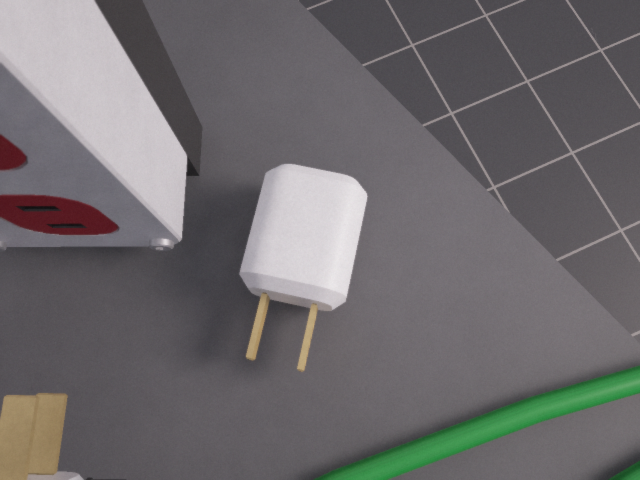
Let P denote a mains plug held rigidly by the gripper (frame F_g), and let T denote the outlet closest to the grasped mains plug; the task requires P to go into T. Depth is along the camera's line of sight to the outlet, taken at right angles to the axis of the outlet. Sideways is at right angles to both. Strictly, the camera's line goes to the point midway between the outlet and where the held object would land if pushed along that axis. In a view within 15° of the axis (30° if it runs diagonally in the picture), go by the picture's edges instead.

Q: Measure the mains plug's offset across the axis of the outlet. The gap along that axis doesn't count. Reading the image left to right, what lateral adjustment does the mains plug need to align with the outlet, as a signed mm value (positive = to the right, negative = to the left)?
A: -1.5 mm
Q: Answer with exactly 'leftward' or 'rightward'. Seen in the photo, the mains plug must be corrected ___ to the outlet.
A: leftward
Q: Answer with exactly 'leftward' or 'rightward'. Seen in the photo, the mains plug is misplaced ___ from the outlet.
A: rightward
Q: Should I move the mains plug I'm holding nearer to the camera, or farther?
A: I should move it nearer.
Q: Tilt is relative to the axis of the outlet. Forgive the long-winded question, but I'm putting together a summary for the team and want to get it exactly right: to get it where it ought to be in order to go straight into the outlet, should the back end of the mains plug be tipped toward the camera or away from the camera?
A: Toward
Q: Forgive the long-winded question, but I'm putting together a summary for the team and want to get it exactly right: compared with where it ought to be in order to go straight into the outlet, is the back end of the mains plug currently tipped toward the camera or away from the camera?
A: Away
